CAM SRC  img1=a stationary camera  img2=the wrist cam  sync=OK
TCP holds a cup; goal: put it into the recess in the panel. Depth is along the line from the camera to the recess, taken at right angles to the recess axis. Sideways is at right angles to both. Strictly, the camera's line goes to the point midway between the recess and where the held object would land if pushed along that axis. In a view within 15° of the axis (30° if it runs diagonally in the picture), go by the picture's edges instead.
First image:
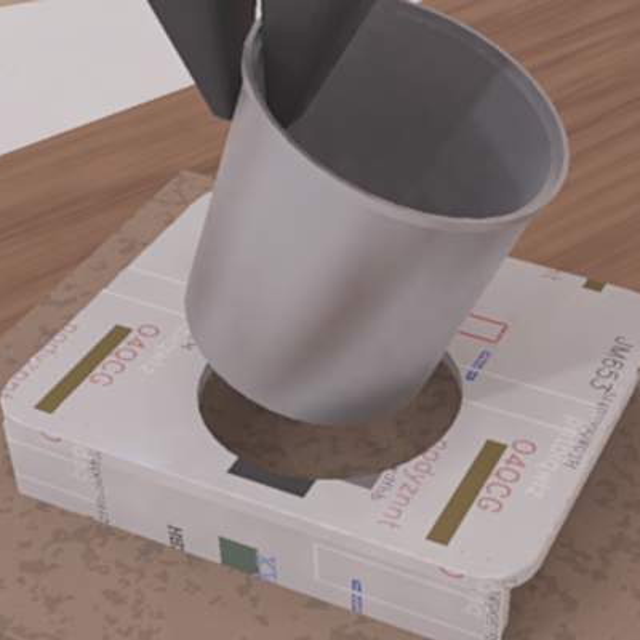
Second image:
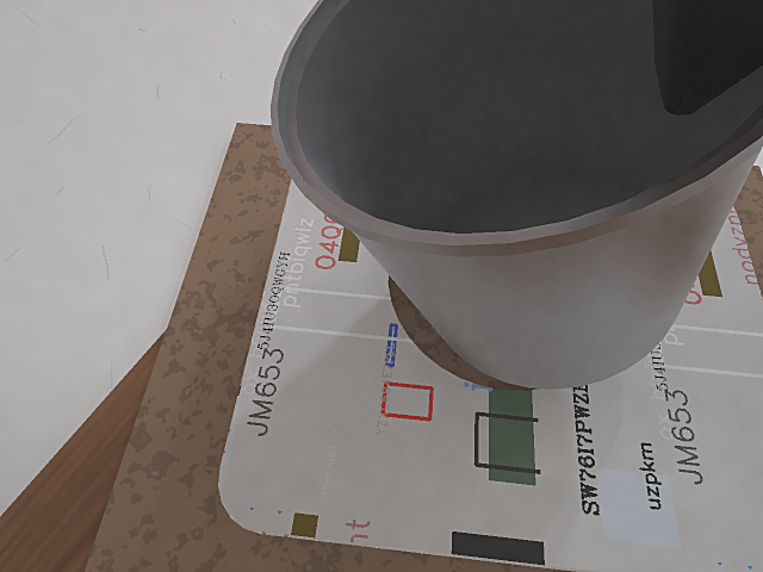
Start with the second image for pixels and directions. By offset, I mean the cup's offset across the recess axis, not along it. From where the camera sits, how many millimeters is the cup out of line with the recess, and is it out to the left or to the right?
7.0 mm, to the right
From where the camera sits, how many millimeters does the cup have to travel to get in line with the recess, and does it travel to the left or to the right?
7.0 mm, to the left
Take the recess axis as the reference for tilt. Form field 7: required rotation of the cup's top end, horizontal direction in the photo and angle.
Right, 18°
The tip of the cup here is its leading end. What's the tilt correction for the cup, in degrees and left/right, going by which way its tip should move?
18° left
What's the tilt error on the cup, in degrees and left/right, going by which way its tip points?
18° right
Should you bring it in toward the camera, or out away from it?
Out away from it
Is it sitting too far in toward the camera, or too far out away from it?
Too far in toward the camera
